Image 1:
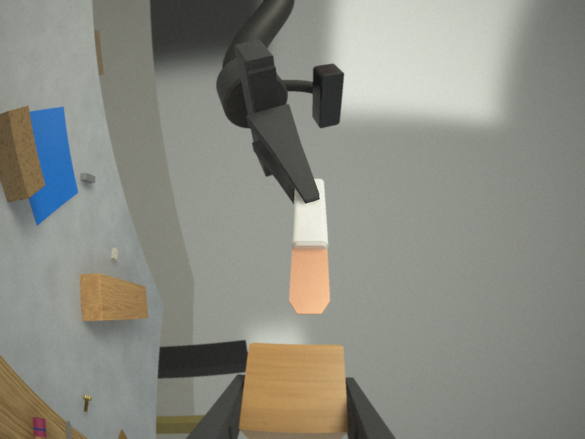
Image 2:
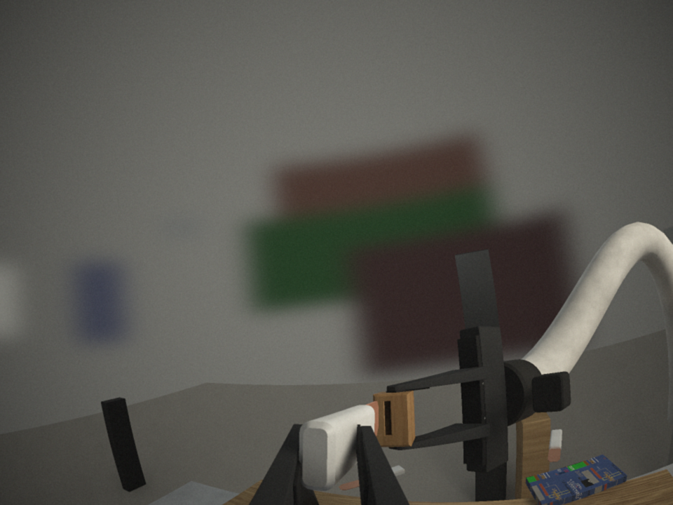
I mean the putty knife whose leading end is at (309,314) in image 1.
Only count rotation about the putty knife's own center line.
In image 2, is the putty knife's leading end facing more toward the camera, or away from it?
away
